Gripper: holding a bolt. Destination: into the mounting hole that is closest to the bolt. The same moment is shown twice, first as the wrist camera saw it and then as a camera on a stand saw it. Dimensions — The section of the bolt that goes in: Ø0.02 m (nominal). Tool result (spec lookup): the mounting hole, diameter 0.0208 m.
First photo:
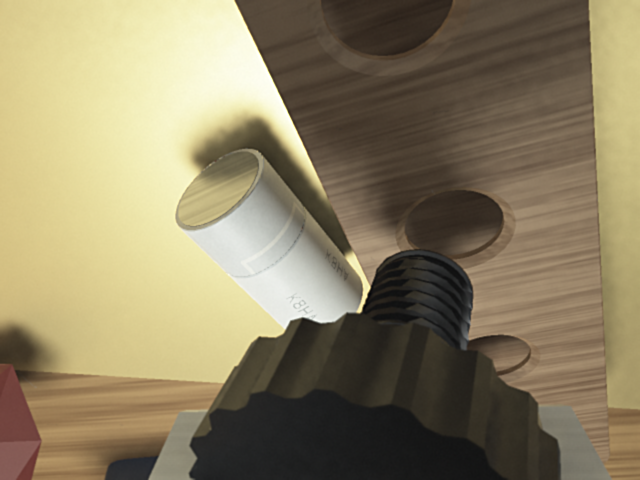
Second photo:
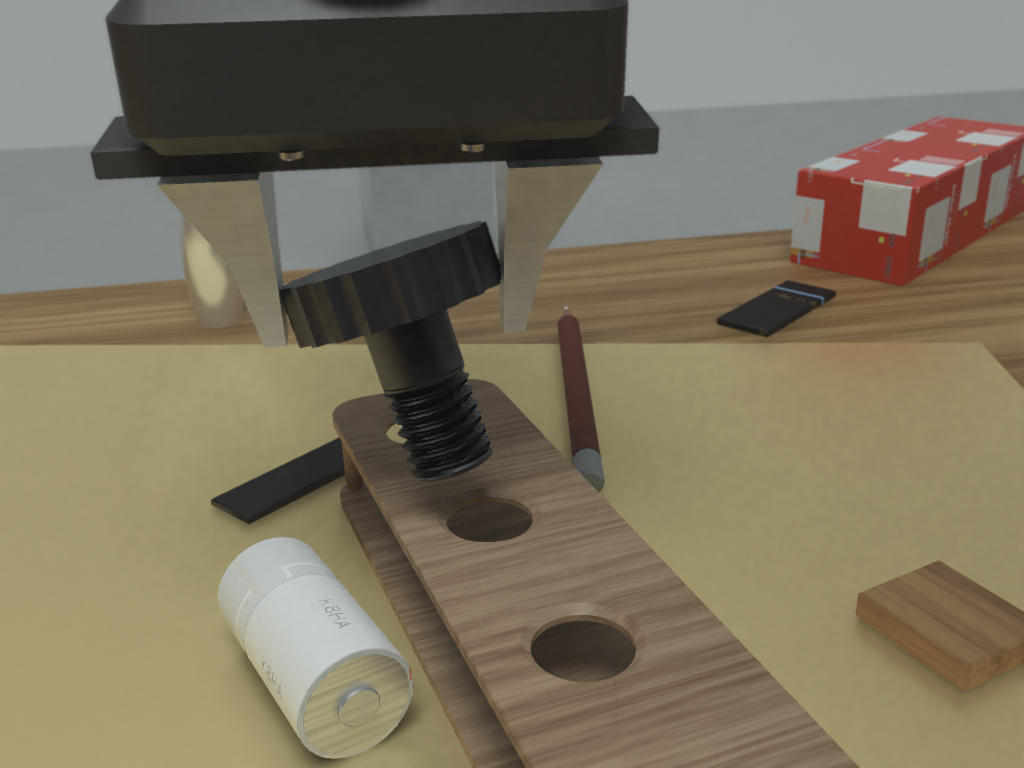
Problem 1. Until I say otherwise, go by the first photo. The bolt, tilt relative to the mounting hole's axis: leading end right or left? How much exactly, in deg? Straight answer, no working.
13 deg right
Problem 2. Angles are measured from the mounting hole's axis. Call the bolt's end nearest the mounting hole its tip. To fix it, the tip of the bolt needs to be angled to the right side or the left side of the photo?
It needs to be angled to the left side.
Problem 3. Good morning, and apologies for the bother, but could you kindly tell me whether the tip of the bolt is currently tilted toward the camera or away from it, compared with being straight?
Away
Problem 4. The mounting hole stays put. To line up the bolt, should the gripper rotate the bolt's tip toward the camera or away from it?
Rotate the tip 16° toward the camera.
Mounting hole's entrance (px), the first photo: (454, 231)
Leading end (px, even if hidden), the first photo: (423, 288)
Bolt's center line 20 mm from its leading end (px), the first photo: (404, 359)
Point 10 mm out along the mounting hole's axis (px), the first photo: (461, 267)
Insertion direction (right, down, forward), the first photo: [0.04, -0.71, 0.70]
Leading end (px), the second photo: (453, 465)
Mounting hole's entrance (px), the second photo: (489, 513)
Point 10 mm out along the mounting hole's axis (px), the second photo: (488, 476)
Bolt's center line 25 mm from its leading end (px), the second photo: (419, 363)
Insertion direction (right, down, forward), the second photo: [0.02, 0.91, 0.42]
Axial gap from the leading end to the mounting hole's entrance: 14.3 mm
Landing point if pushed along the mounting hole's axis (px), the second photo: (456, 518)
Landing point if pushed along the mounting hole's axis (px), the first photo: (416, 236)
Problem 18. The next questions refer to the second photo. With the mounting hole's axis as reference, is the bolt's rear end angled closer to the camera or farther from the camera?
Farther
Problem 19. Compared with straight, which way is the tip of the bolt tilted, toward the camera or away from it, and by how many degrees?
Toward the camera, 13°
